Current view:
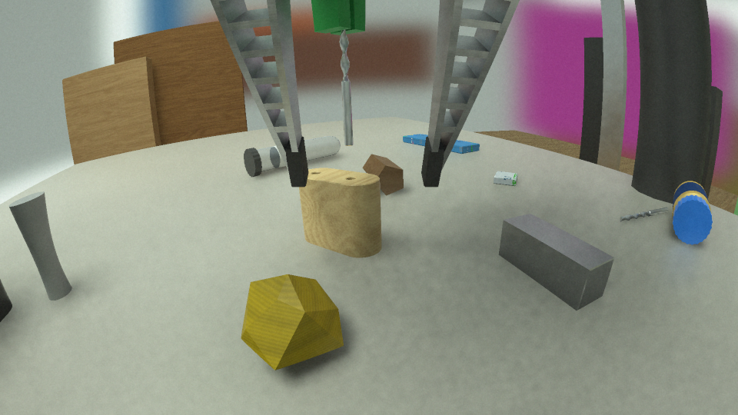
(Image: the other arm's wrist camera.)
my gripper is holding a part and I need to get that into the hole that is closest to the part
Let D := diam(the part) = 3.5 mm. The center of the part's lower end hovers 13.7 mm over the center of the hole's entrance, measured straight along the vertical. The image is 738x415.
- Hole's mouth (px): x=350, y=178
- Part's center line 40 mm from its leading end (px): x=344, y=45
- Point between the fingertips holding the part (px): x=340, y=31
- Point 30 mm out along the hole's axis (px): x=346, y=105
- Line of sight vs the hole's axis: 75°
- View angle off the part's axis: 80°
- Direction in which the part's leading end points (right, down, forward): [0.04, 0.93, 0.35]
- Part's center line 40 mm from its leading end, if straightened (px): x=343, y=45
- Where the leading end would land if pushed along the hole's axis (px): x=350, y=178
